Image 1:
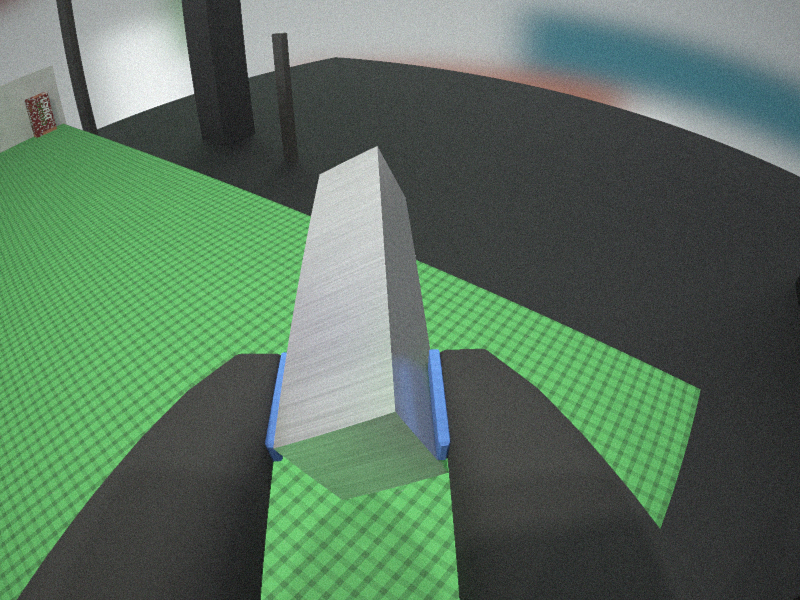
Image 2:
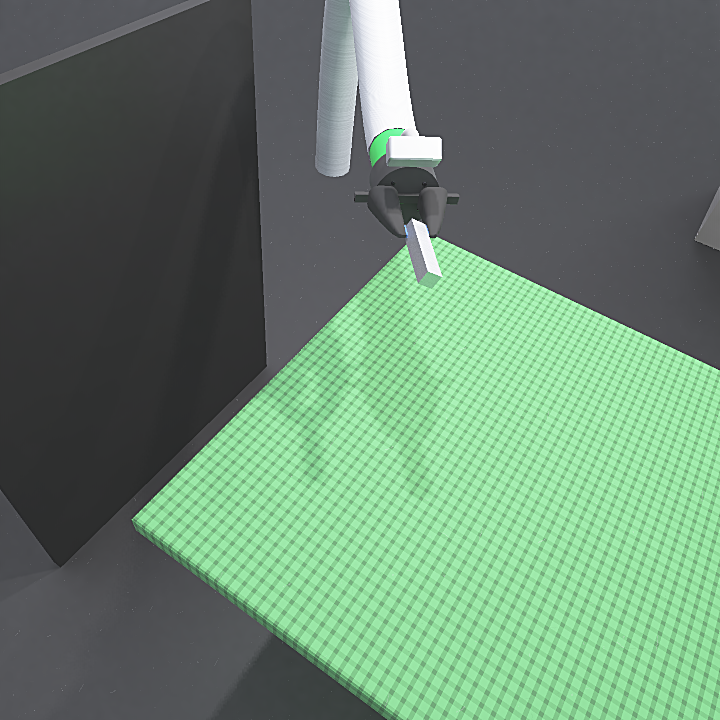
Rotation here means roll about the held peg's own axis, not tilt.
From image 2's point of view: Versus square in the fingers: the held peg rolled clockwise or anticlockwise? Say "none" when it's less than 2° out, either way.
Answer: Clockwise
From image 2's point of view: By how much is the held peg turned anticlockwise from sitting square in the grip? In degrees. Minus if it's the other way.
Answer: -25
